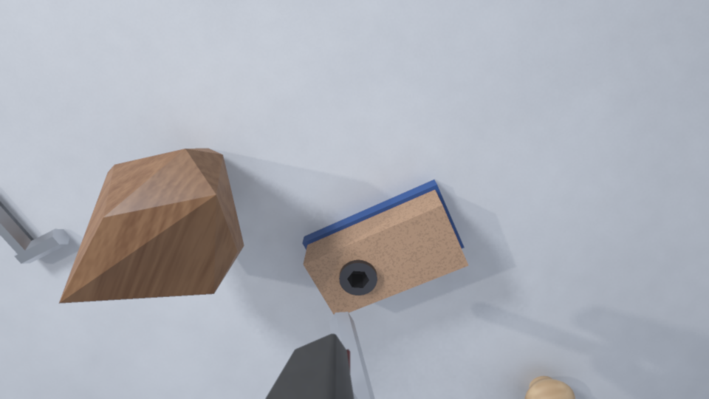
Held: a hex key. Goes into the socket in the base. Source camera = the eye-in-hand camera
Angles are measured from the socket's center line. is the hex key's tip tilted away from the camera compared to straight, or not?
yes
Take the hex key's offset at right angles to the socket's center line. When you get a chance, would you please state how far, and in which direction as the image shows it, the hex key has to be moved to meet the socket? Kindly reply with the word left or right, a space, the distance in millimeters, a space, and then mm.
right 6 mm
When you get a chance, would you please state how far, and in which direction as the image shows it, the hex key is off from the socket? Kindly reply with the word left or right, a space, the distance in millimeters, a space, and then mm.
left 6 mm
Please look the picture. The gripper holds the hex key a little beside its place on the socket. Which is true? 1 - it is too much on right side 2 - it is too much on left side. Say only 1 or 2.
2
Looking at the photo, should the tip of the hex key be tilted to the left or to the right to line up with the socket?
To the right.
